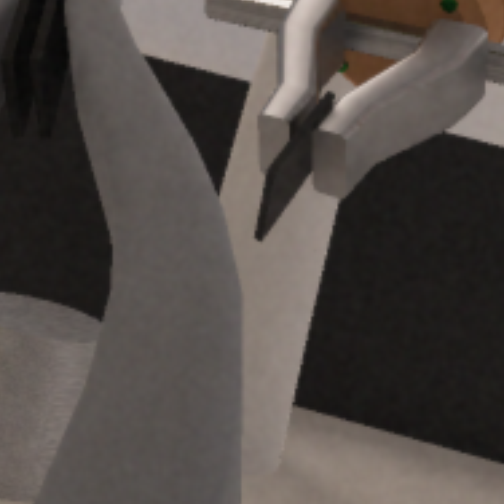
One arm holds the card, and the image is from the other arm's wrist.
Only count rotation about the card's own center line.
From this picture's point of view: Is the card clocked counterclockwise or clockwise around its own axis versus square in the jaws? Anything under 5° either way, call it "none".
clockwise
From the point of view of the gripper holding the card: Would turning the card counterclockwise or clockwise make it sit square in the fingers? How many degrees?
13° clockwise
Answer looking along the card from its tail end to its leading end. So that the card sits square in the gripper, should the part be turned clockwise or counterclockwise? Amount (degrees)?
13° clockwise
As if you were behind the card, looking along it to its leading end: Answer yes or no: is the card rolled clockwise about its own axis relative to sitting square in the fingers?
no
